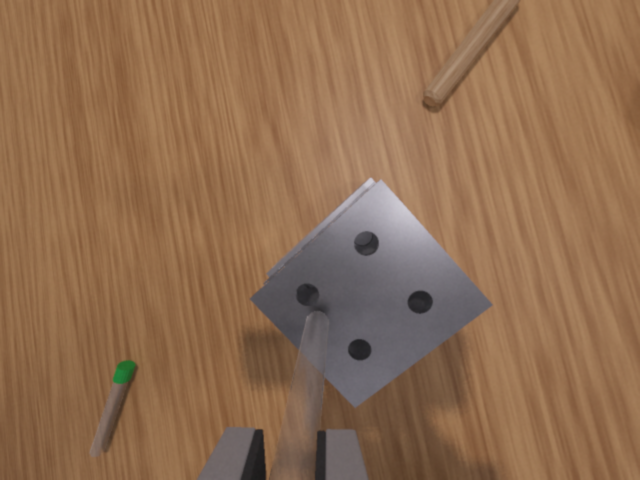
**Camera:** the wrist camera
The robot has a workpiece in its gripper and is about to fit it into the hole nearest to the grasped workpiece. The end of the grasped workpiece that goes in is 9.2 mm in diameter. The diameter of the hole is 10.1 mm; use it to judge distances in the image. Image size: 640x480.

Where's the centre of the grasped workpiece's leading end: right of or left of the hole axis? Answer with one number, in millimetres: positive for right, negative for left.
6.7
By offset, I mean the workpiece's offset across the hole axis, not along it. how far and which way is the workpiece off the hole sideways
6.7 mm right
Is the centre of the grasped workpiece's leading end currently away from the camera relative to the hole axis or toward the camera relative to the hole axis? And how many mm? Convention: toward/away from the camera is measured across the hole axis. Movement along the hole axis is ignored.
Away, 7.5 mm
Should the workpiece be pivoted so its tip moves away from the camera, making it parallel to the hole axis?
Yes
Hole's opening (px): [307, 294]
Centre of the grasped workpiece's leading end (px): [317, 320]
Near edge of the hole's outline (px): [310, 283]
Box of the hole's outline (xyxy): [295, 283, 319, 306]
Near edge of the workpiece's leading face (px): [320, 311]
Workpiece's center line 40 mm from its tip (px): [302, 418]
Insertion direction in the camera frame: [0.07, -0.14, 0.99]
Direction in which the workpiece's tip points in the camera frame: [0.07, -0.25, 0.97]
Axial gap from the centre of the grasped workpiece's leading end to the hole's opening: 4.3 mm
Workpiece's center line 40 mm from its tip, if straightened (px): [302, 403]
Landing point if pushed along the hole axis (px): [318, 315]
